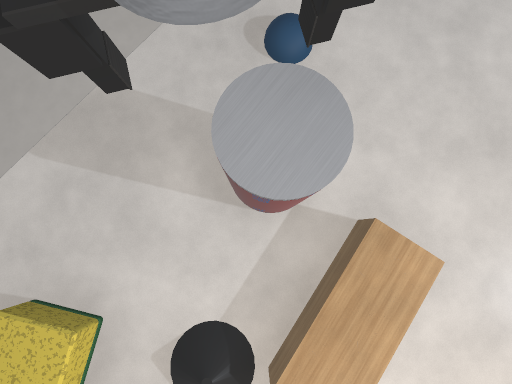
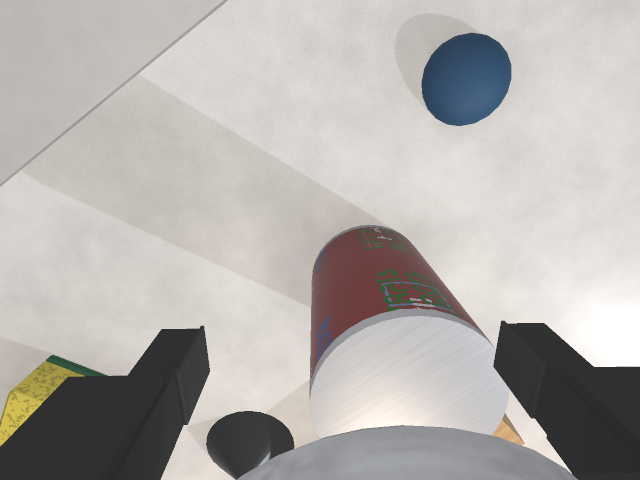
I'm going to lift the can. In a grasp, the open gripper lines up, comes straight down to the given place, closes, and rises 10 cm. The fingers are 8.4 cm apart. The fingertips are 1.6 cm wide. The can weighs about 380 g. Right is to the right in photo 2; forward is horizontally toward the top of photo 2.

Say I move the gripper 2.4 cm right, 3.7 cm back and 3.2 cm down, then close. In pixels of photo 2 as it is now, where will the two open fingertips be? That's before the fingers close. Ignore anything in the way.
(297, 377) and (500, 373)

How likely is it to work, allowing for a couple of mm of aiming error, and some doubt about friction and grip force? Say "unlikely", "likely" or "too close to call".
likely

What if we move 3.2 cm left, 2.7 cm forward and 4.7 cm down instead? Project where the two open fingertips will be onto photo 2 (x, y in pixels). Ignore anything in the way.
(151, 217) and (367, 214)

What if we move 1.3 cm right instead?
(253, 348) and (541, 343)
